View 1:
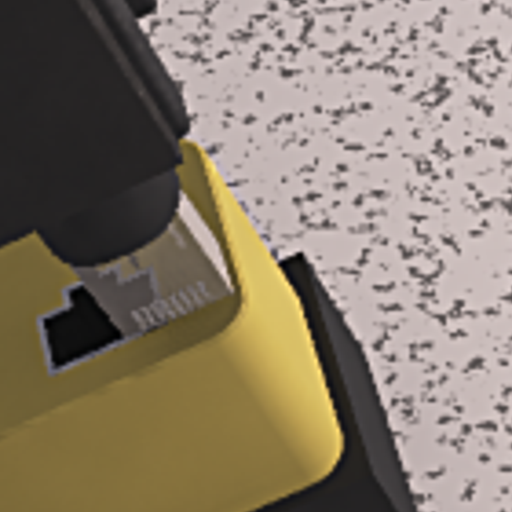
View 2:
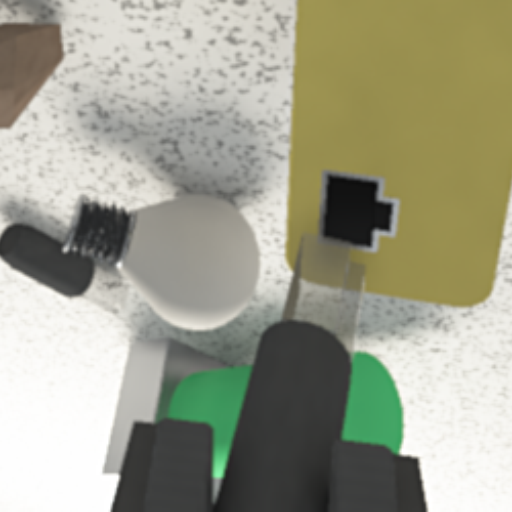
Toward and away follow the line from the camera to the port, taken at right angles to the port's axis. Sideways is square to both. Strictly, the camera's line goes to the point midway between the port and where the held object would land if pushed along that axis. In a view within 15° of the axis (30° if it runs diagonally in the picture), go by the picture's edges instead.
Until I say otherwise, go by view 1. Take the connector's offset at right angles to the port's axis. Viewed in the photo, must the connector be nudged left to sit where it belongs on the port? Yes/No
Yes

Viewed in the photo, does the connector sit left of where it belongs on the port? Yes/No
No

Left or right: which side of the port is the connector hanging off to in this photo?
right

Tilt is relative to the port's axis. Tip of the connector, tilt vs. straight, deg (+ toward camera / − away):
-5°

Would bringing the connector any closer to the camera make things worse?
Yes
